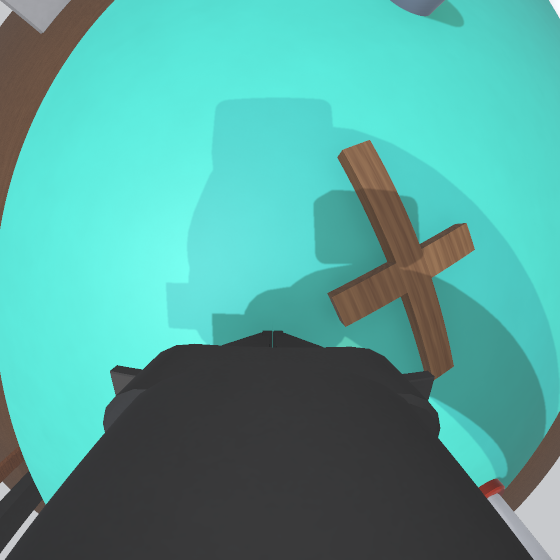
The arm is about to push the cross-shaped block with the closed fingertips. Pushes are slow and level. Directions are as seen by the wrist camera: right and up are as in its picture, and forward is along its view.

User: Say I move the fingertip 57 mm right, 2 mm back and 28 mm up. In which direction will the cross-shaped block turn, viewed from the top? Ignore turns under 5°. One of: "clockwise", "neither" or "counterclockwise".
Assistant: neither
